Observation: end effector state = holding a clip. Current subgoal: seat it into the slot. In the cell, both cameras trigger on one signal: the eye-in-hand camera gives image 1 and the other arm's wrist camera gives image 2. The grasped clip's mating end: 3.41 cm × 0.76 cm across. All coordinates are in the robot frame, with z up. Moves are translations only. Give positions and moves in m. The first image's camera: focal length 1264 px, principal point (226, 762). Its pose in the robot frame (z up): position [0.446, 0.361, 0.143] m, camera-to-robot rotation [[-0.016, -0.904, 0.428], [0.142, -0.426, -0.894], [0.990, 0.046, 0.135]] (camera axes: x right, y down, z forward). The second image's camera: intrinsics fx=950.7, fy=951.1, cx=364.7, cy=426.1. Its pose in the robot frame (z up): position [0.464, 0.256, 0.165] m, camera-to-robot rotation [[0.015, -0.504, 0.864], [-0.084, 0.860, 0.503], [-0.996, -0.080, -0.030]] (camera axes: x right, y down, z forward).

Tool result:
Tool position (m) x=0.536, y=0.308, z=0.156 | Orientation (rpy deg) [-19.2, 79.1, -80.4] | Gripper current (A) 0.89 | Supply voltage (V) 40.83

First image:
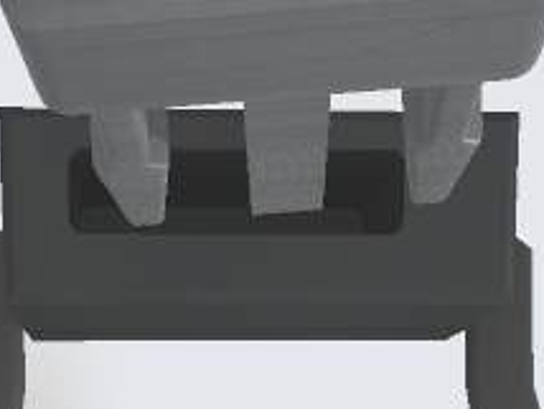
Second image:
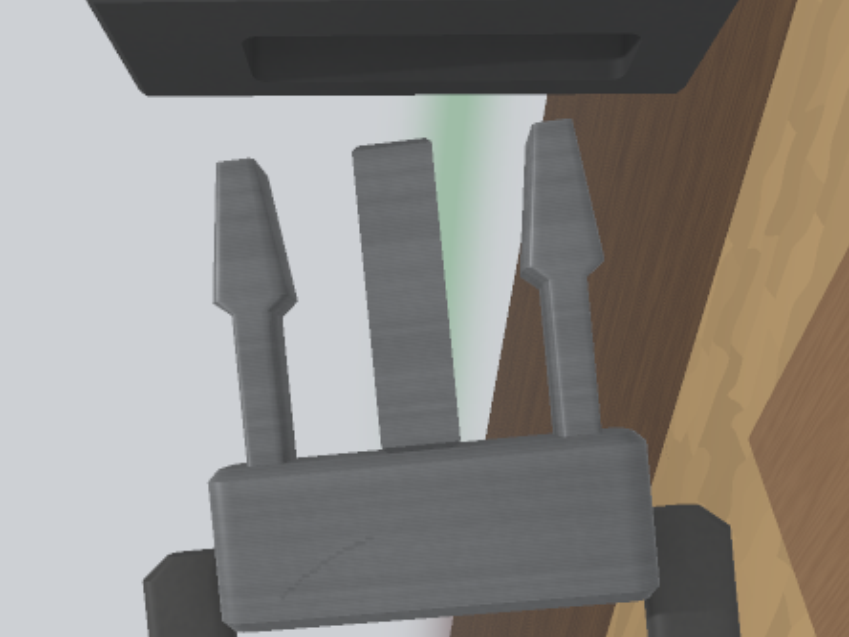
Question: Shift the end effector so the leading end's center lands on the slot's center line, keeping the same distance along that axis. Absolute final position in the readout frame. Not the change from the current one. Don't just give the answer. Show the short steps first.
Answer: Now at x=0.536, y=0.308, z=0.156
Move by x=0.000, y=0.000, z=-0.004
x: 0.536 + 0.000 = 0.536
y: 0.308 + 0.000 = 0.308
z: 0.156 - 0.004 = 0.152
Final answer: x=0.536, y=0.308, z=0.152
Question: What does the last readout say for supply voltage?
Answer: 40.83 V
